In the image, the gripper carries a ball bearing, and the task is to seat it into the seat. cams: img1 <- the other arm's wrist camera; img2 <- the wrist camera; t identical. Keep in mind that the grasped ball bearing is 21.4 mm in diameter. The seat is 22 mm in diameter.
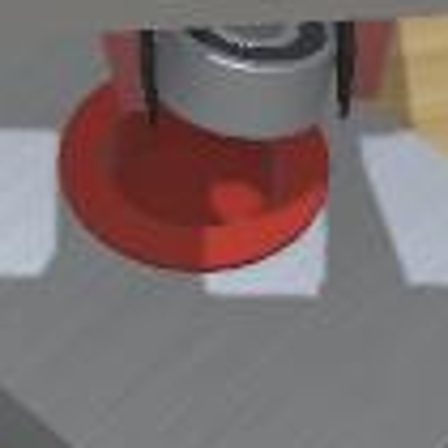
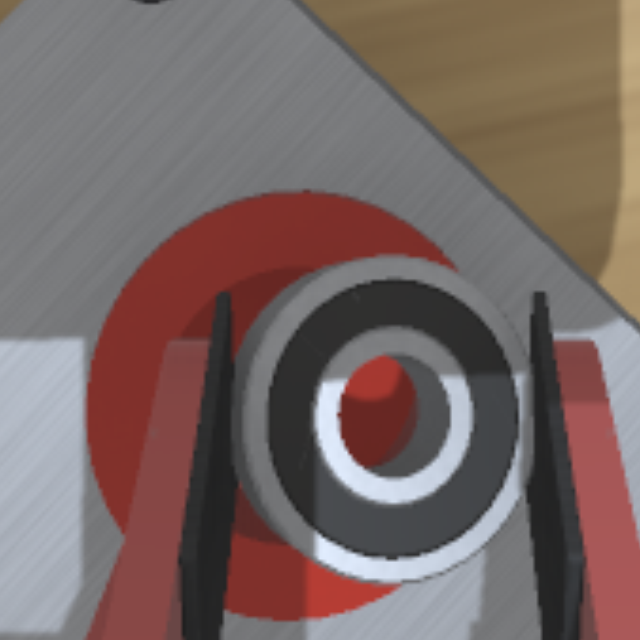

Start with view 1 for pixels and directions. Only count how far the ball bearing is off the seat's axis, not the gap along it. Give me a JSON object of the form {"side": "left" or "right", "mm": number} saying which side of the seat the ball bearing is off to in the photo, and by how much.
{"side": "right", "mm": 5}

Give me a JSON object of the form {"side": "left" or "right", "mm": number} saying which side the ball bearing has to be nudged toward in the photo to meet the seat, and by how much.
{"side": "left", "mm": 5}

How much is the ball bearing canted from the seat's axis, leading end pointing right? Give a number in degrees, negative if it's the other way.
-6.8

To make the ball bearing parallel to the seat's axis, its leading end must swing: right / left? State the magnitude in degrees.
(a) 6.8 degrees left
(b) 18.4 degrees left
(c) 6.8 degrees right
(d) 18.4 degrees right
c

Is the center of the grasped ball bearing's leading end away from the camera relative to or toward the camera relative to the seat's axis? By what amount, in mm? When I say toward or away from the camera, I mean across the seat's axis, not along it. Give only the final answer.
Away, 3 mm

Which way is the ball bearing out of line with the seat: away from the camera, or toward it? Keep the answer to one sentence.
It is out of line away from the camera.

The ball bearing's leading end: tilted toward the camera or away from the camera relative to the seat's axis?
Toward
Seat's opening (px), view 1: (193, 158)
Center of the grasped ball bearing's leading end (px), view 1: (237, 88)
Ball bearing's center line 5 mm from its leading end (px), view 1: (244, 53)
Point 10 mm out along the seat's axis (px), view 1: (196, 104)
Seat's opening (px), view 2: (295, 405)
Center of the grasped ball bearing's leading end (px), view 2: (366, 408)
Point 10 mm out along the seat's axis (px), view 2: (299, 450)
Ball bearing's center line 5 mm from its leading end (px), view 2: (380, 412)
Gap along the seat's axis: 10 mm
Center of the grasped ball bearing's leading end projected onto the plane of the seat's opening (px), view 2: (357, 367)
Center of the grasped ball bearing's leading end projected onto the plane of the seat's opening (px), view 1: (233, 141)
